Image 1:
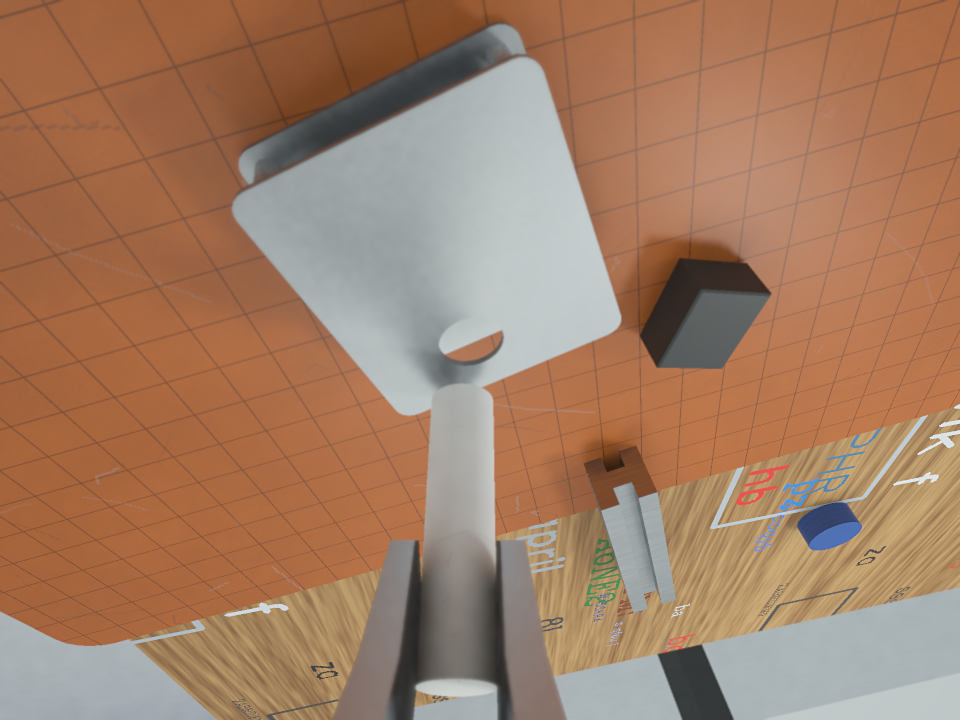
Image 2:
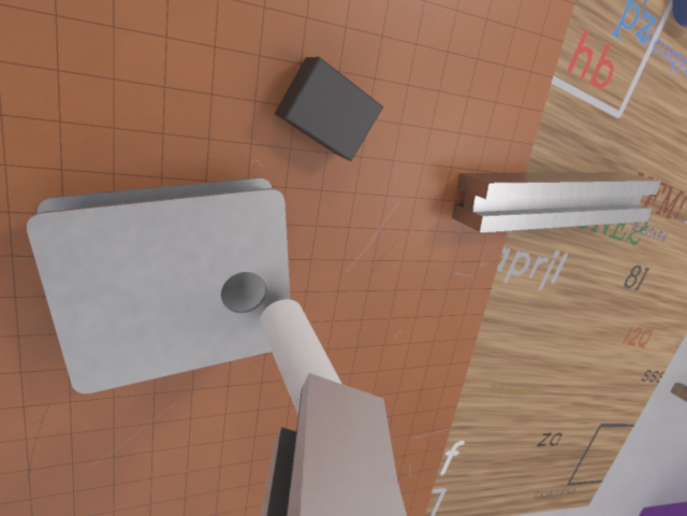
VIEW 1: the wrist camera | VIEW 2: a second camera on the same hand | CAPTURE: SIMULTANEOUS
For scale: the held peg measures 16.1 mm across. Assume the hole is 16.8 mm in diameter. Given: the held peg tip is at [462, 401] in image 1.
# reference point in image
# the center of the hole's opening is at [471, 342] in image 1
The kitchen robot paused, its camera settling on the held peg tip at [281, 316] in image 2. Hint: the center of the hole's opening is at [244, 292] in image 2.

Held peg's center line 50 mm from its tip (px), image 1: [458, 595]
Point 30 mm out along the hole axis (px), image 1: [496, 434]
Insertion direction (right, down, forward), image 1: [-0.19, -0.70, 0.69]
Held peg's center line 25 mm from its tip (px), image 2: [304, 365]
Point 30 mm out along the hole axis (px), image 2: [263, 333]
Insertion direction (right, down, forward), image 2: [-0.38, -0.36, 0.85]
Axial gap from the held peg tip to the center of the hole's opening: 7 mm
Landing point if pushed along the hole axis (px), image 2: [276, 308]
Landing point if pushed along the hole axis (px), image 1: [457, 382]

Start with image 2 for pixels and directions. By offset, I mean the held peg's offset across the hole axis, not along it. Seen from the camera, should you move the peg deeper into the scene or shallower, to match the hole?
Shallower

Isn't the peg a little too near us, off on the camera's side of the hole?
No

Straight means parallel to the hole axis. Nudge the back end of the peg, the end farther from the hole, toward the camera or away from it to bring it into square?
Toward the camera

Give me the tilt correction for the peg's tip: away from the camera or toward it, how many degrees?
Away from the camera, 13°

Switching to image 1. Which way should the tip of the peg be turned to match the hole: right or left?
Left

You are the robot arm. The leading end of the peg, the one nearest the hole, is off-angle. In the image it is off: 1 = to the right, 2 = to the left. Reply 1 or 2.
1
